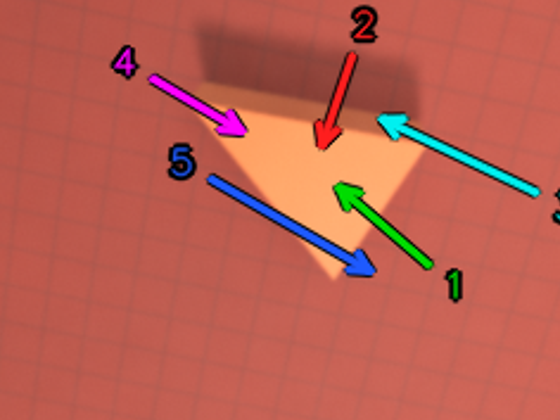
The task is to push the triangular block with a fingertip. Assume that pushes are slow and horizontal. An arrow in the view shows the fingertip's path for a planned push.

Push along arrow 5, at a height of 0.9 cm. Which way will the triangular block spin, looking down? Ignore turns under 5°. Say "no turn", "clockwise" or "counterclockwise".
counterclockwise

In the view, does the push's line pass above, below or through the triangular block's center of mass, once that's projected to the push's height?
Below it

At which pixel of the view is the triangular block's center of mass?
(318, 163)

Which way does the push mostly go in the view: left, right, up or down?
right
